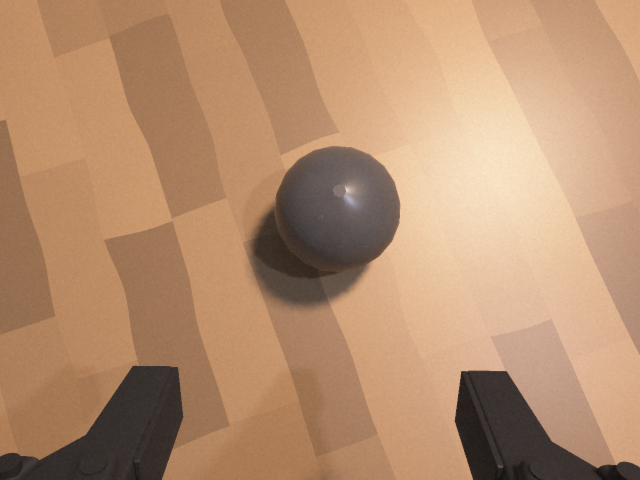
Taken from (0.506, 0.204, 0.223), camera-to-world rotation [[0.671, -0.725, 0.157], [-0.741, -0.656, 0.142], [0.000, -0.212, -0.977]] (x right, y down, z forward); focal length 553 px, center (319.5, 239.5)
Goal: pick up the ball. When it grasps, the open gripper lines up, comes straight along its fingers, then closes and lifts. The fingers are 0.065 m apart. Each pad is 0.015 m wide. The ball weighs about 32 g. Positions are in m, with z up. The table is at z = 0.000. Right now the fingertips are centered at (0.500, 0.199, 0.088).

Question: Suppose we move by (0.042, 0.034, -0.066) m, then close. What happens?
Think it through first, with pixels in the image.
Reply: Open fingertips: (239, 233) and (414, 235)
Their height above the table: 0.022 m
Way in: clear.
The fingers overlap it by 0.019 m from their tips.
Width at the pads: 0.044 m
Once gripped, the pads press on it about 15° from head-on.
Weight: about 32 g
Center of mass: (337, 209)
The pads can hold that.
Answer: It's held firmly, and lifts cleanly.

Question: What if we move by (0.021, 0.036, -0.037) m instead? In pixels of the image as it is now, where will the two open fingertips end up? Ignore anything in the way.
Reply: (176, 255) and (382, 258)

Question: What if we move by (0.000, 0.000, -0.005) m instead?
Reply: (186, 391) and (452, 394)

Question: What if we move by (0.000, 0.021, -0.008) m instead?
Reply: (131, 333) and (386, 337)
